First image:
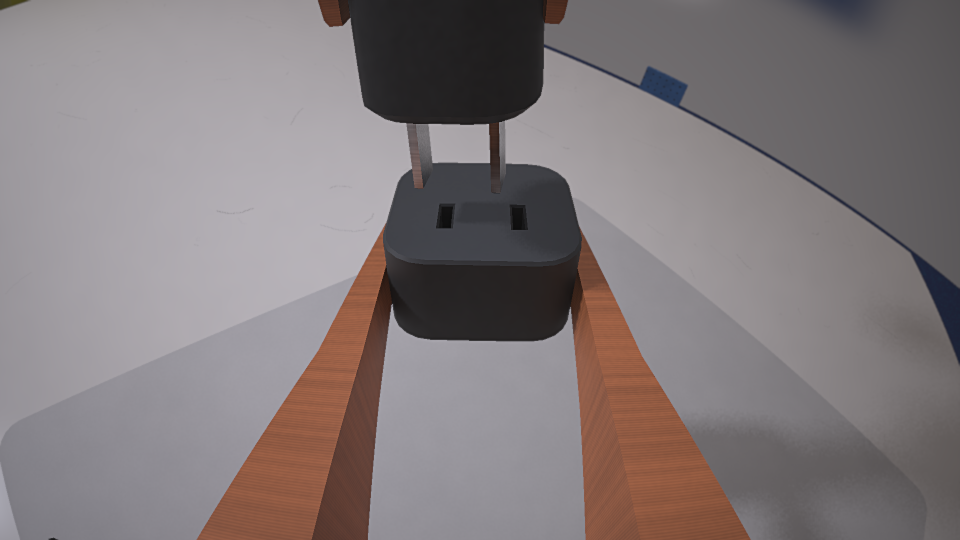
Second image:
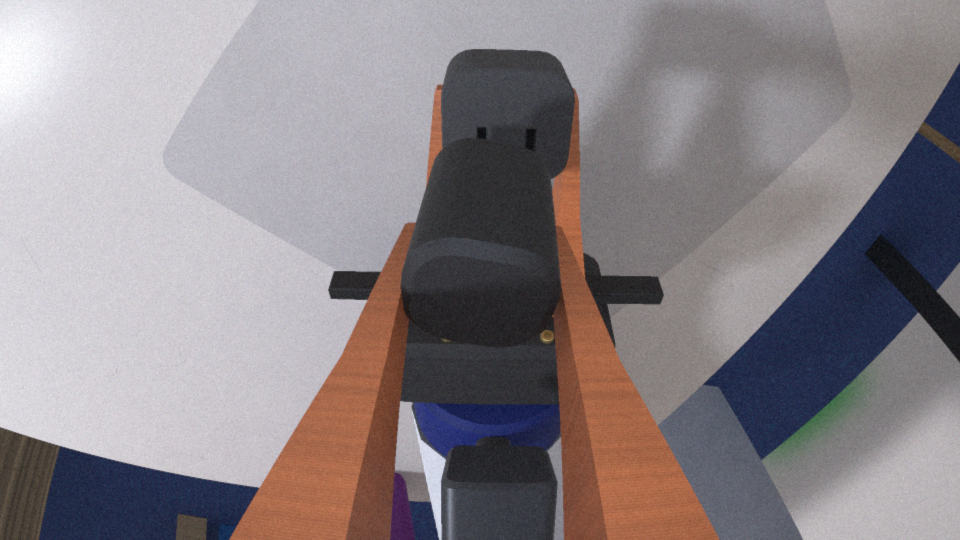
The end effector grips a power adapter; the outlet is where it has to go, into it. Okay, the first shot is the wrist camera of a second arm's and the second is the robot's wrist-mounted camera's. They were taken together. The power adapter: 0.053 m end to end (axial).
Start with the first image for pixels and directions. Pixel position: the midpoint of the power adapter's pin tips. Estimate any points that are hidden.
[460, 182]
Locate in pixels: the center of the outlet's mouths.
[482, 216]
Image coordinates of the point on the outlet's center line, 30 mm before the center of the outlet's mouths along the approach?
[485, 47]
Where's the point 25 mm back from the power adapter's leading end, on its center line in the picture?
[450, 35]
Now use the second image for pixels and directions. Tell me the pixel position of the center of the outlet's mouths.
[506, 140]
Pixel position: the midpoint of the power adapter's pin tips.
[492, 153]
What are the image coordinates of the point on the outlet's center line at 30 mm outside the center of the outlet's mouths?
[510, 203]
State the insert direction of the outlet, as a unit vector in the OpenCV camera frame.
[0.01, -0.66, 0.75]
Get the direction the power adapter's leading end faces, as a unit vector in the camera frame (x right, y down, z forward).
[0.06, -0.65, 0.75]
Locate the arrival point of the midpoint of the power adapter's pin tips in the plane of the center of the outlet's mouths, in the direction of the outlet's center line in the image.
[492, 141]
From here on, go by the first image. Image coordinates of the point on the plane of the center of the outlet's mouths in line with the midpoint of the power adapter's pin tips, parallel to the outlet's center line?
[461, 216]
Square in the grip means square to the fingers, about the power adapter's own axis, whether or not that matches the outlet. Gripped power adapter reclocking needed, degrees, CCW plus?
+9°
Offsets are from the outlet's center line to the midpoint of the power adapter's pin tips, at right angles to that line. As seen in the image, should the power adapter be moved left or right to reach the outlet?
Right
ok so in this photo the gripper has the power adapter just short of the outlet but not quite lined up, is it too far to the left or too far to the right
too far to the left
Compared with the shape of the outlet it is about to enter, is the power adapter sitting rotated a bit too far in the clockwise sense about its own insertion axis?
Yes
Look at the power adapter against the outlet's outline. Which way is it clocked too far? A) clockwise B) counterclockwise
A
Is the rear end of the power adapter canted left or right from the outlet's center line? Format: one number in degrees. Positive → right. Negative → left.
-3
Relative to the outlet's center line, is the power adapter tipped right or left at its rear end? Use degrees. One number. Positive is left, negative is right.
3
